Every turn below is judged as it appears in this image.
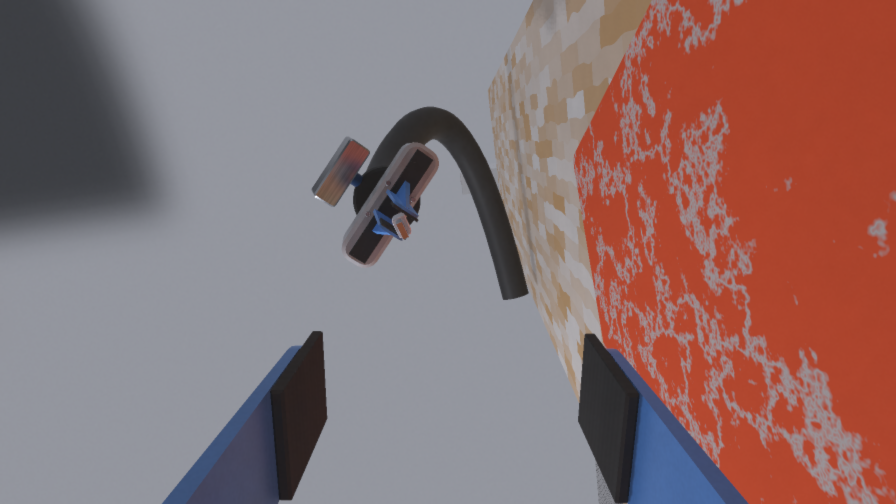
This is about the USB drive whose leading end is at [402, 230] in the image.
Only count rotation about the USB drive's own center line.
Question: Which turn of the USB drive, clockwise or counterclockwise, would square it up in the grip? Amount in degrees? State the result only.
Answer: Counterclockwise, 31.6°
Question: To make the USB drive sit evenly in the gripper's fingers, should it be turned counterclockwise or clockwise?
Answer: Counterclockwise
